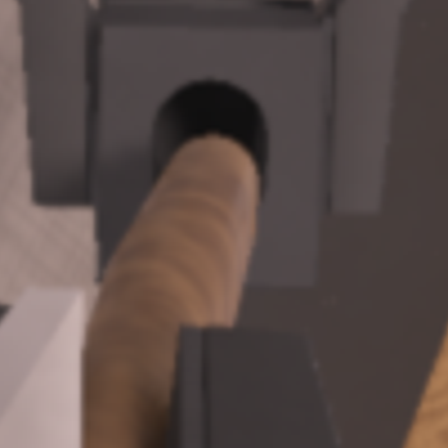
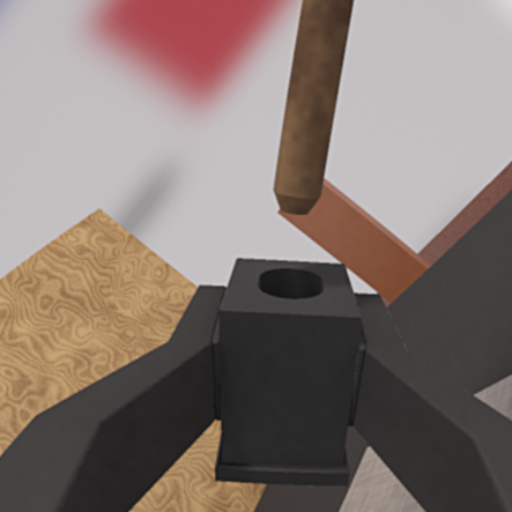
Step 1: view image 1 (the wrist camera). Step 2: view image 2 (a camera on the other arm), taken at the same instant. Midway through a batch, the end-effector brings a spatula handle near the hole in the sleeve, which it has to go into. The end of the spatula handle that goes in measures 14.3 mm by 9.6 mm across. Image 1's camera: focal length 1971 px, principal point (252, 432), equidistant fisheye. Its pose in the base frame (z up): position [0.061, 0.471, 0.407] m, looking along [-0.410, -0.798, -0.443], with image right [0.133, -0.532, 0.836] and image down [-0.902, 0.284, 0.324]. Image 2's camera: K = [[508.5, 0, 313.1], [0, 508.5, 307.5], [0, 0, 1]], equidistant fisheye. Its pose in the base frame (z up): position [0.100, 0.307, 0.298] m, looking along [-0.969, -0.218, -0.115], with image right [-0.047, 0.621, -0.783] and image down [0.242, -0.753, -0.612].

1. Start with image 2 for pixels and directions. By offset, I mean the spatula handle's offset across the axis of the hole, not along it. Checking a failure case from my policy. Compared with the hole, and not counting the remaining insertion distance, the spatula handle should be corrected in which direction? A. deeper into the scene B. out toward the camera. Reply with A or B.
B
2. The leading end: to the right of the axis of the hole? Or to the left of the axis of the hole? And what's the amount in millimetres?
0.3 mm left
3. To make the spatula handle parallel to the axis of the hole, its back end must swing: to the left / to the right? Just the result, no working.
Left
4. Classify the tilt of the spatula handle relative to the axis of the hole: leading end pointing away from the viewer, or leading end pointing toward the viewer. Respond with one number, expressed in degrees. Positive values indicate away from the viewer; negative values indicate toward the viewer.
0
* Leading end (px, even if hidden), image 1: (213, 198)
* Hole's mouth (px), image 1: (209, 157)
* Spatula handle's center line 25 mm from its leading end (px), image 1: (197, 237)
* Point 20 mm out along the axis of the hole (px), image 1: (213, 183)
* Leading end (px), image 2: (294, 209)
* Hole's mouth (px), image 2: (290, 282)
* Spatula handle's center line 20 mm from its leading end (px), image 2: (309, 112)
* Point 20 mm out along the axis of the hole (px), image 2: (296, 187)
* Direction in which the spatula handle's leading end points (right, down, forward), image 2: [-0.16, 0.91, 0.39]
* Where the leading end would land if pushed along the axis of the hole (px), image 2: (289, 278)
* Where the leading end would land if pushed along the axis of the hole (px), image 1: (210, 177)
